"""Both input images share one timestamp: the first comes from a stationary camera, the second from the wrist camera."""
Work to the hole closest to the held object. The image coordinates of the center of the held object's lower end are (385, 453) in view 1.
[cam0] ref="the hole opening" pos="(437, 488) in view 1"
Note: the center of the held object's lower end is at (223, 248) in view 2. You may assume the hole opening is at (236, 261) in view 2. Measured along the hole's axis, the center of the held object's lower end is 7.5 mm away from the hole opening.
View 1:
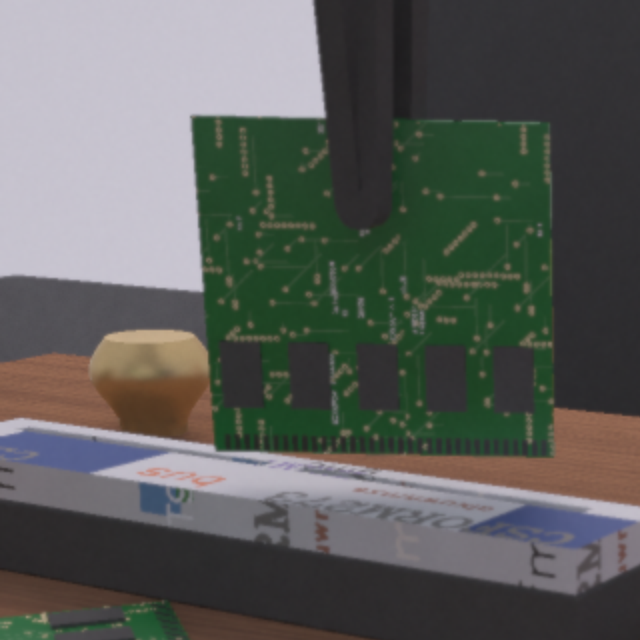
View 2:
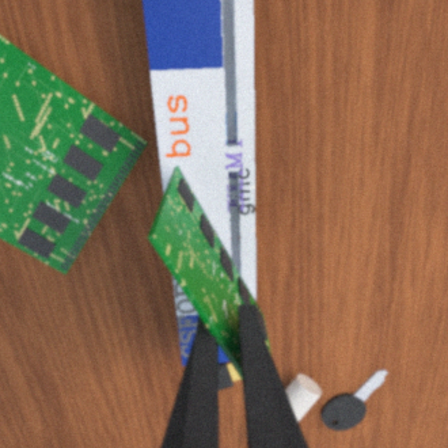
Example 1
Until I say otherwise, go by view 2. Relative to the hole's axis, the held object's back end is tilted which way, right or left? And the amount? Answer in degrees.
left, 5 deg

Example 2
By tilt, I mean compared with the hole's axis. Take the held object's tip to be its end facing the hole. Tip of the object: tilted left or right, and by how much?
Right by 5°

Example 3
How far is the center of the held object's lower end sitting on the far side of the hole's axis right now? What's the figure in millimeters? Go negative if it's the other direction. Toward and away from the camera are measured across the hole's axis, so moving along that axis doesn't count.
-10

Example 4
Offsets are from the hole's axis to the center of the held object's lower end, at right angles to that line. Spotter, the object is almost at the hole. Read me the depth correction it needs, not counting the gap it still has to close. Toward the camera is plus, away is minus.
-10 mm

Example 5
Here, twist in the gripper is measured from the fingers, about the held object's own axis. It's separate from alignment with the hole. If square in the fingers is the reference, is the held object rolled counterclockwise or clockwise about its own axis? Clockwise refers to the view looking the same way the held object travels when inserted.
counterclockwise

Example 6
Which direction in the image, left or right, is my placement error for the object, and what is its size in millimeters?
Left, 3 mm

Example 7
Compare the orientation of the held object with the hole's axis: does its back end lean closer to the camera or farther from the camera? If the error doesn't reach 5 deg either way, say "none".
none

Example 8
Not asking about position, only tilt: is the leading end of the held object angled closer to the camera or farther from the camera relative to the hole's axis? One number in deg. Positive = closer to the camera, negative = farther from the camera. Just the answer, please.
1

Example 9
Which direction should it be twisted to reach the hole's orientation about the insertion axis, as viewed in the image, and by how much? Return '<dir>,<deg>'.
clockwise,26

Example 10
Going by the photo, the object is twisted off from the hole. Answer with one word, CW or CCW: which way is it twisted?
CCW
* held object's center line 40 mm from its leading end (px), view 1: (377, 266)
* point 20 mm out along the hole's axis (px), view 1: (436, 395)
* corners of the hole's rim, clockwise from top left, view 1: (293, 470), (305, 466), (591, 508), (581, 512)
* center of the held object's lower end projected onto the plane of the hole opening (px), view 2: (221, 242)
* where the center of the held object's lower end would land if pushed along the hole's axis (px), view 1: (386, 488)

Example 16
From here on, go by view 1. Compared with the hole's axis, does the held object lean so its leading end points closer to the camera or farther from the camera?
farther

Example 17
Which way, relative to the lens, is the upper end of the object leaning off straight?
Toward the lens
